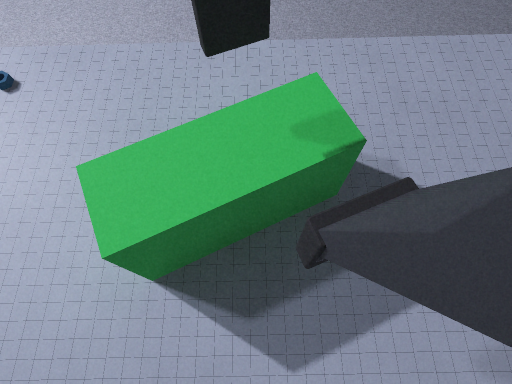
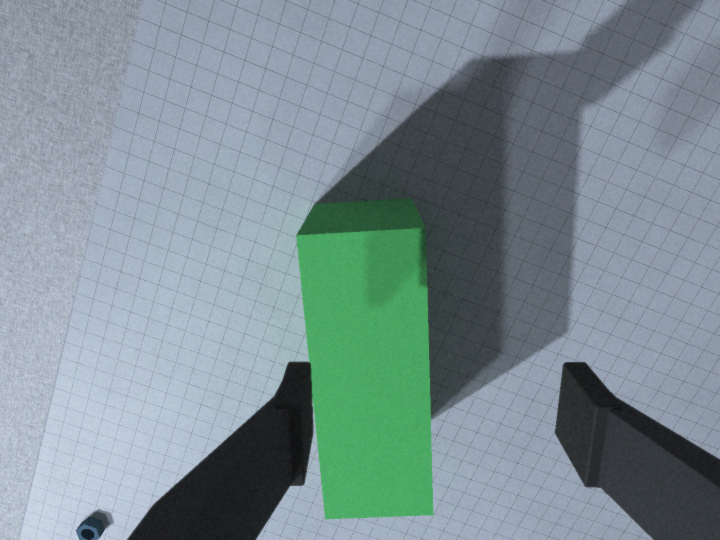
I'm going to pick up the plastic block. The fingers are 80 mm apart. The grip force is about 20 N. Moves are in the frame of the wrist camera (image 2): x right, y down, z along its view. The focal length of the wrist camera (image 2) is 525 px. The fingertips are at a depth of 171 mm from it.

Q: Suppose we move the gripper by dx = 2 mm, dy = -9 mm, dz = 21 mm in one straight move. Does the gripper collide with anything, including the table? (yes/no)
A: no

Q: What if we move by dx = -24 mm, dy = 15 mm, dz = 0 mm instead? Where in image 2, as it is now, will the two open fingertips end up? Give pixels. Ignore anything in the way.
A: [238, 442] and [483, 444]

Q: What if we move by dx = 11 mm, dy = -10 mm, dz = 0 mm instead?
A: [344, 369] and [590, 369]

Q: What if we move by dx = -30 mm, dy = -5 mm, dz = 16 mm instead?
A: [234, 372] and [457, 372]

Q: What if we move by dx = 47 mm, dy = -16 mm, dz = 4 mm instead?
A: [454, 348] and [695, 349]
